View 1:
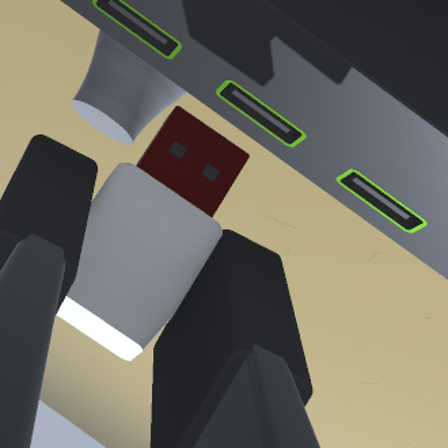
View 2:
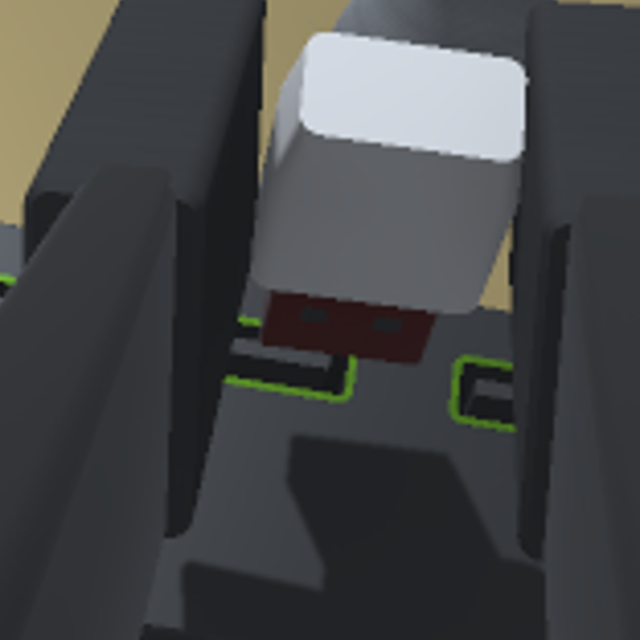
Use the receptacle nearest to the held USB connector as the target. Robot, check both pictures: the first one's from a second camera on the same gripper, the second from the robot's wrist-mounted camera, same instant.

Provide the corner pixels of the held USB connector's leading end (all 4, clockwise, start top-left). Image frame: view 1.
(177, 103), (251, 154), (240, 166), (167, 116)

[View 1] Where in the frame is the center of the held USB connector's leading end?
(209, 135)

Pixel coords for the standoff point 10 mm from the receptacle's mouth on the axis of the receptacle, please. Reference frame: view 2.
(285, 288)

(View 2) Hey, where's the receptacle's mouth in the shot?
(268, 355)

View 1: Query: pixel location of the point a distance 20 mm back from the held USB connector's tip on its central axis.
(135, 250)

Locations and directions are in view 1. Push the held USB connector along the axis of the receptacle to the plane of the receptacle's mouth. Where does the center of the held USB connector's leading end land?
(238, 90)

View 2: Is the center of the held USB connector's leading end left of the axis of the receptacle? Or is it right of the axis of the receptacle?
Right

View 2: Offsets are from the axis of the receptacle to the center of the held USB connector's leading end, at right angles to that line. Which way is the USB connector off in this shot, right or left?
It's off to the right.

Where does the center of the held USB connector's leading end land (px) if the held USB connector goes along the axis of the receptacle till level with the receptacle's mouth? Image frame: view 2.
(325, 384)

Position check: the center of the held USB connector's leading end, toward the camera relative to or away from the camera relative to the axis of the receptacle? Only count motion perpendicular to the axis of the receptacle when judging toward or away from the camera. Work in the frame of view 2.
Toward

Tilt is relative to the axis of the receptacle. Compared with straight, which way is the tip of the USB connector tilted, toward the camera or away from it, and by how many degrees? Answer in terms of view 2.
Away from the camera, 2°

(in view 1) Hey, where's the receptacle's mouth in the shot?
(260, 113)

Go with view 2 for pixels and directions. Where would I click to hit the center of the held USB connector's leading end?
(341, 330)

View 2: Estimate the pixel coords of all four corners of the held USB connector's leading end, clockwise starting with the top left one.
(263, 293), (423, 315), (419, 367), (258, 346)

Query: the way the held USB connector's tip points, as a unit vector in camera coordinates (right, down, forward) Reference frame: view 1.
[0.49, -0.78, 0.40]

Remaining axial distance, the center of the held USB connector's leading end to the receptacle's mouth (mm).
8.2 mm

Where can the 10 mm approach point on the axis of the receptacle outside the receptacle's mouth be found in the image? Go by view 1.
(226, 169)

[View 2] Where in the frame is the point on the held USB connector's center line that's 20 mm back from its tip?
(384, 191)

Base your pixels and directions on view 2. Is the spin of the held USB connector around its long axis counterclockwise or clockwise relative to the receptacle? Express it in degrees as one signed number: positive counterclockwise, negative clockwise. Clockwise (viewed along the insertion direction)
3

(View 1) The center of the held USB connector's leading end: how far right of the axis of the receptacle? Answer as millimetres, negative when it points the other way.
-4.4

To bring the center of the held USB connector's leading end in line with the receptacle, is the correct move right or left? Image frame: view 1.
Right
